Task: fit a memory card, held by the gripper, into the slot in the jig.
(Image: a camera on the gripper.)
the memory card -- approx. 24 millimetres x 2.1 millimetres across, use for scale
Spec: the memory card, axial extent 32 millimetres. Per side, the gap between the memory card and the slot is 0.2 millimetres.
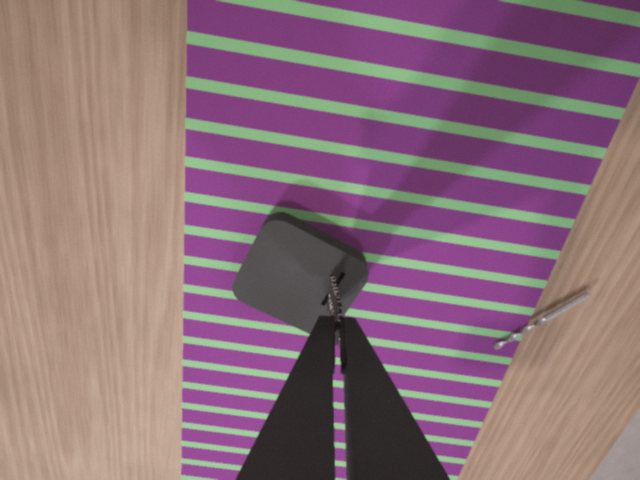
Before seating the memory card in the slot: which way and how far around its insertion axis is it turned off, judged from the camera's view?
counterclockwise 26°

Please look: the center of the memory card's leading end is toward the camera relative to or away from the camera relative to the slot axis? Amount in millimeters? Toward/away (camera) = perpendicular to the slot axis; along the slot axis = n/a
away, 1 mm

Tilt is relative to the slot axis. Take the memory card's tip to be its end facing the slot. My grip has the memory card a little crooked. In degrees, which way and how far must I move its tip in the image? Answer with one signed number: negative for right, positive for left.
-7°

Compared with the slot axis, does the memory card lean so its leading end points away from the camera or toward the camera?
toward

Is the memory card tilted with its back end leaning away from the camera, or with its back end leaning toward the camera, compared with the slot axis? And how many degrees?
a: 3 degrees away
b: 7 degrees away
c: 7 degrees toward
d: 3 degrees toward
a

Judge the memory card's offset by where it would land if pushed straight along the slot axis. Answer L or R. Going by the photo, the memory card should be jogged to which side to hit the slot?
R

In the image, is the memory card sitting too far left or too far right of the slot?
Left
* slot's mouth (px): (332, 289)
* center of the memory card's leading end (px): (330, 291)
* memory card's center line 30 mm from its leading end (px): (337, 324)
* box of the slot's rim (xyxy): [320, 272, 345, 306]
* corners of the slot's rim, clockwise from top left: (341, 272), (345, 274), (324, 306), (320, 304)
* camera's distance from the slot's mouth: 21.8 cm
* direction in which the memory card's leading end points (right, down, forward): [-0.11, -0.44, 0.89]
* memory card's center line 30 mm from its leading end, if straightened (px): (330, 322)
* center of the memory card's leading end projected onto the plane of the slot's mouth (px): (330, 290)
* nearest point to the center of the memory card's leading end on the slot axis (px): (332, 291)
